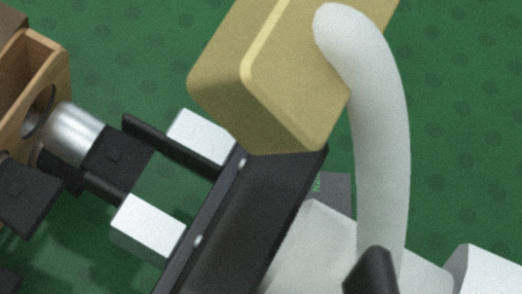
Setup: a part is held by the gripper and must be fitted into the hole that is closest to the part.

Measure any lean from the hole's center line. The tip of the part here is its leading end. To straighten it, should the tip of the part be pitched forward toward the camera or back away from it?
The tip should be pitched back away from the camera.

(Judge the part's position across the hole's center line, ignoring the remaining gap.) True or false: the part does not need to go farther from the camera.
True

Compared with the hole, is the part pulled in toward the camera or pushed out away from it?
Pushed out

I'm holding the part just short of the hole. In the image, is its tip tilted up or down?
Up
